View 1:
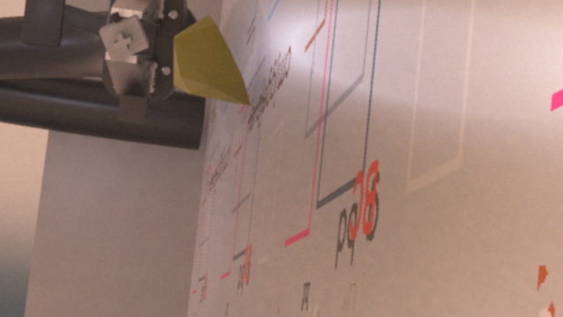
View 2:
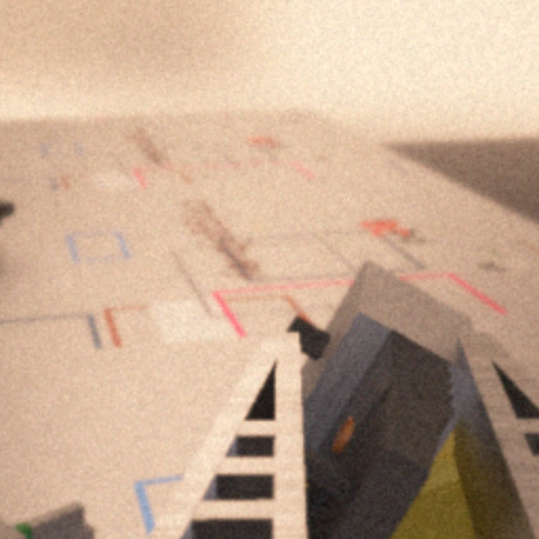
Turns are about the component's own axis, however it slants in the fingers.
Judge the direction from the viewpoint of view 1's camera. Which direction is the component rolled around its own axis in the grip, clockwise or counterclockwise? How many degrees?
30° counterclockwise
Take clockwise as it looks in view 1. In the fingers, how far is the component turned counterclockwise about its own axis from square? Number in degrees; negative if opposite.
30
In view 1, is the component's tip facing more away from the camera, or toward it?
toward
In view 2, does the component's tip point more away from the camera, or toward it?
away
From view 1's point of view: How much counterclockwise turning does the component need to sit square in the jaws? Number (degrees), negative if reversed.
-30
